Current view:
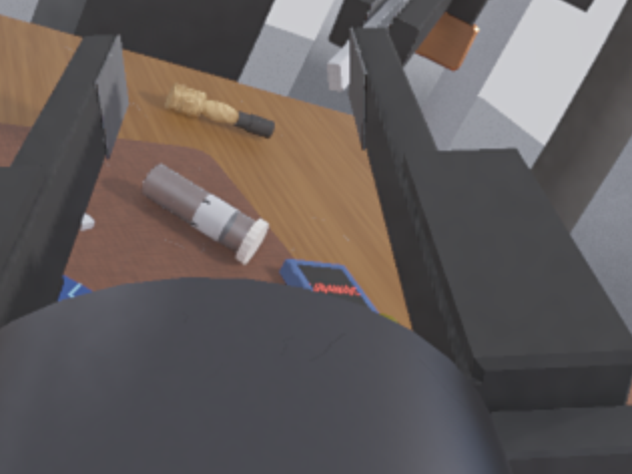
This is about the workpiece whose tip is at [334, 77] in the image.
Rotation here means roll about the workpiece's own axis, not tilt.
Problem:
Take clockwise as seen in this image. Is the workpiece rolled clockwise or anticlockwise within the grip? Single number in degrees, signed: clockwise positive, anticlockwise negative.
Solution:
-26
